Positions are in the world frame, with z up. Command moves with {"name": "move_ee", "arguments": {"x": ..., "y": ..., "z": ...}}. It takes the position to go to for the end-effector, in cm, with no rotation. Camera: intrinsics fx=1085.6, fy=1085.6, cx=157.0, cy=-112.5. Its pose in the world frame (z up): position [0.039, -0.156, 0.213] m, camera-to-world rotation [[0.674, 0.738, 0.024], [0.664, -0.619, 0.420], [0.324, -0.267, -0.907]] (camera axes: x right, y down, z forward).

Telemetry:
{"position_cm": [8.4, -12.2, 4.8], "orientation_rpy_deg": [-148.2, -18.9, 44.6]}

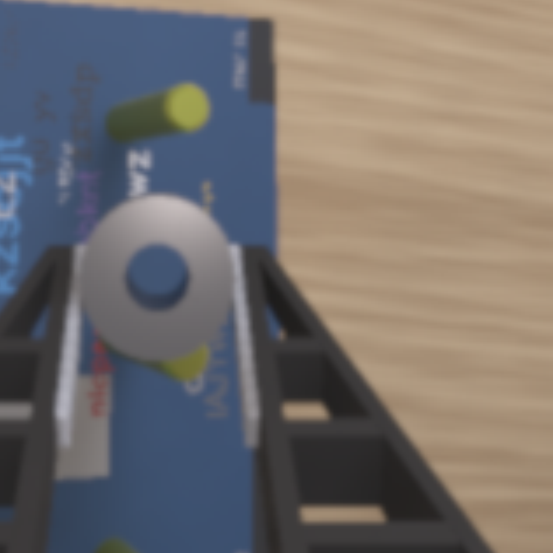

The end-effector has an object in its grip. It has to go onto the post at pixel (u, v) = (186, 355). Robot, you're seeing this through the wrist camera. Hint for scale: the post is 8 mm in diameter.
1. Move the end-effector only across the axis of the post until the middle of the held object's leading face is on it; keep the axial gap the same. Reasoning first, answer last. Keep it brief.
Now at [8.4, -12.2, 4.8]
Move by [1.5, -0.5, 0.0]
x: 8.4 + 1.5 = 9.9
y: -12.2 - 0.5 = -12.7
z: 4.8 + 0.0 = 4.8
Final answer: {"name": "move_ee", "arguments": {"x": 9.9, "y": -12.7, "z": 4.8}}
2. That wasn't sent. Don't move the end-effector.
{"name": "move_ee", "arguments": {"x": 8.4, "y": -12.2, "z": 4.8}}
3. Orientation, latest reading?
[-148.2, -18.9, 44.6]
